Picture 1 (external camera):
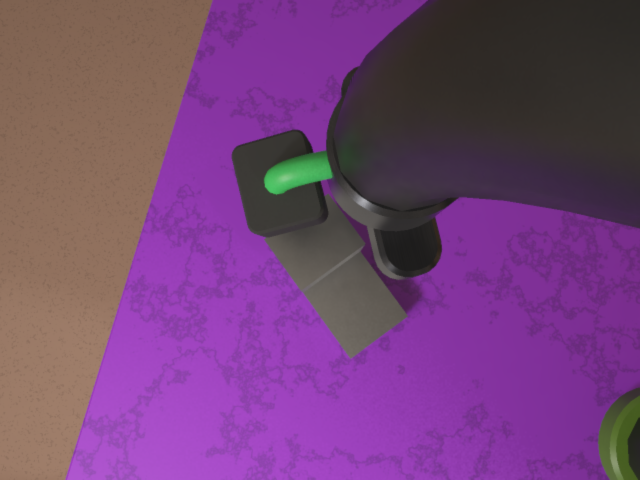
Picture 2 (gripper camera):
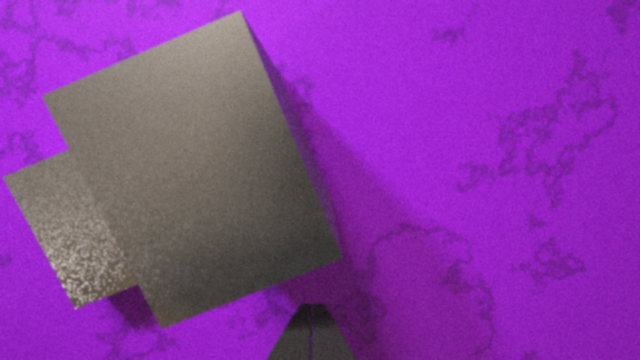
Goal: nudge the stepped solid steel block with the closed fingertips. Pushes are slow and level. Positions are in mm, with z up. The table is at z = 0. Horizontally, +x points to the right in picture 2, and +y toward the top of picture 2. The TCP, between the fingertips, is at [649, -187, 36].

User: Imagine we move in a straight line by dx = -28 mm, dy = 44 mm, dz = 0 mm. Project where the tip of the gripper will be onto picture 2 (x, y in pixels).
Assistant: [216, 189]

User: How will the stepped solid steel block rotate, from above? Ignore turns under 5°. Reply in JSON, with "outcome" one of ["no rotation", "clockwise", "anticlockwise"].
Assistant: {"outcome": "anticlockwise"}

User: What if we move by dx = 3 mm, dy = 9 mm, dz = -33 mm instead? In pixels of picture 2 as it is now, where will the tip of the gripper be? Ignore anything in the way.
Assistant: [320, 259]

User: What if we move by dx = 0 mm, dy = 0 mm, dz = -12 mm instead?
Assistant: [312, 304]

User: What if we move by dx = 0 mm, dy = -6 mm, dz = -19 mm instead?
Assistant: [312, 312]
